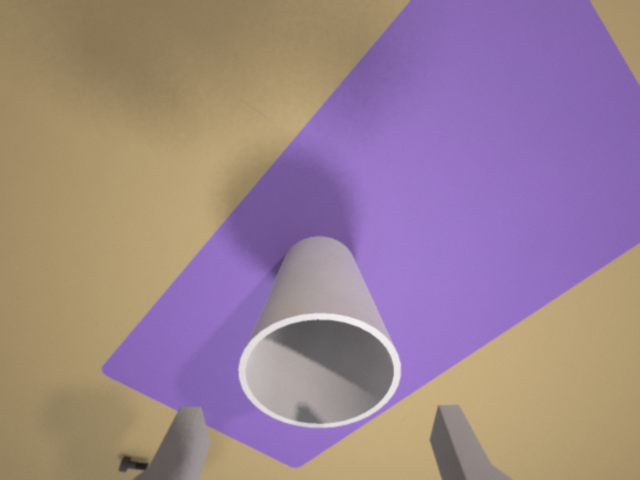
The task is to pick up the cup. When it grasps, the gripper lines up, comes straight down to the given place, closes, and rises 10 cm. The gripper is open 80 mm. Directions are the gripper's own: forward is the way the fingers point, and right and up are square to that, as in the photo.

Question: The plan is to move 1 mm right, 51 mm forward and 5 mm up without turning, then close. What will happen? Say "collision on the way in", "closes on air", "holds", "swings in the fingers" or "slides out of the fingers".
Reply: slides out of the fingers

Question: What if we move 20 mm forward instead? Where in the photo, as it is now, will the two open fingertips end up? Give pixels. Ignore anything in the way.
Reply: (221, 378) and (417, 376)

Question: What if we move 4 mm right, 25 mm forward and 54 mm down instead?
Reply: (246, 445) and (407, 443)

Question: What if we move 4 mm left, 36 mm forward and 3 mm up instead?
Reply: (220, 344) and (400, 343)

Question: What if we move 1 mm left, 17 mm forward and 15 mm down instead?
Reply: (222, 407) and (412, 406)

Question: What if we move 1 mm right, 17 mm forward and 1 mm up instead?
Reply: (220, 382) and (422, 380)

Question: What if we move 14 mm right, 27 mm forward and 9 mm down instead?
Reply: (260, 379) and (442, 378)

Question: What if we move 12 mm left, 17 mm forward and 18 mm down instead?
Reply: (197, 412) and (386, 410)

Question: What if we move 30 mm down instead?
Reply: (218, 473) and (421, 471)
